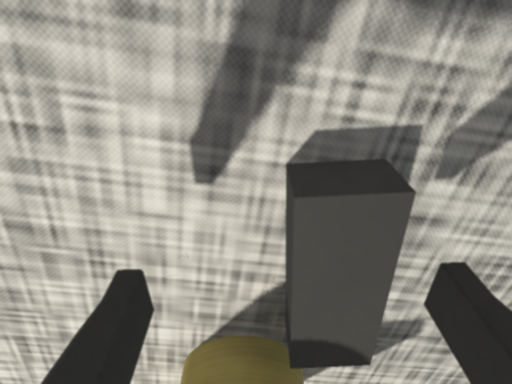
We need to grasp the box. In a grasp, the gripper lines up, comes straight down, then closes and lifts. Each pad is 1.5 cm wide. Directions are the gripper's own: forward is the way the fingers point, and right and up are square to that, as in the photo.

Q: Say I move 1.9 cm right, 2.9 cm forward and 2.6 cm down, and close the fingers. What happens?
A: It's held firmly, and lifts cleanly.

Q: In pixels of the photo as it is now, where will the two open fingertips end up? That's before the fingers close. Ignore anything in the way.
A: [228, 276] and [422, 272]
